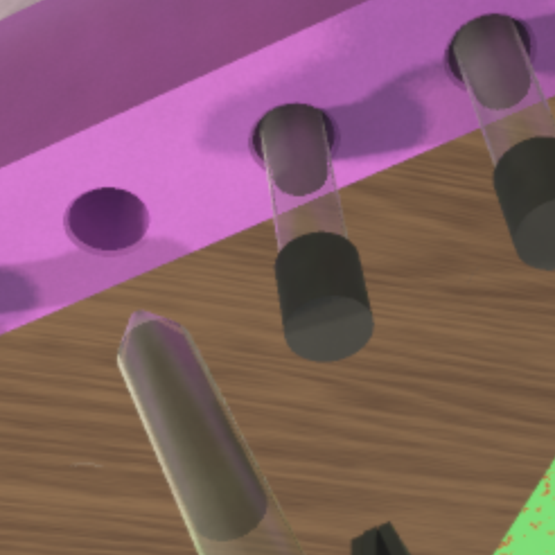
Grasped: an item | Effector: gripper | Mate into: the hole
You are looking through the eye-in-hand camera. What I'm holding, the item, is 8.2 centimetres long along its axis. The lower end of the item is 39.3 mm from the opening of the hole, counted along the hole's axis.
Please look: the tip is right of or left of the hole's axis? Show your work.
Tip at (139, 318), hole at (109, 222)
Gap along the axis ≈ 39.3 mm
Pushed straight in, it lands at (133, 155)
Its miss has a component of 25.7 px right
Scale that way ≈ 6.1 px/mm
Offset = 25.7 / 6.1 = 4.2 mm
=> right

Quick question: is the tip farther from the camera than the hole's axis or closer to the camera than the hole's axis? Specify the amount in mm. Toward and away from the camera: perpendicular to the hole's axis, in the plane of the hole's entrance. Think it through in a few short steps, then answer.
Tip at (139, 318), hole at (109, 222)
Gap along the axis ≈ 39.3 mm
Pushed straight in, it lands at (133, 155)
Its miss has a component of 67.1 px closer to the camera
Scale that way ≈ 4.82 px/mm
Offset = 67.1 / 4.82 = 13.9 mm
=> 13.9 mm closer

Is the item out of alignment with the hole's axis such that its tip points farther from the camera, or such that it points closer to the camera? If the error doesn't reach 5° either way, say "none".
farther

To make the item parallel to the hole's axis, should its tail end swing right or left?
left
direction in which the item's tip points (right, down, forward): [-0.37, -0.52, 0.77]
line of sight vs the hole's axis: 39°
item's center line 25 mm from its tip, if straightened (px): (145, 448)
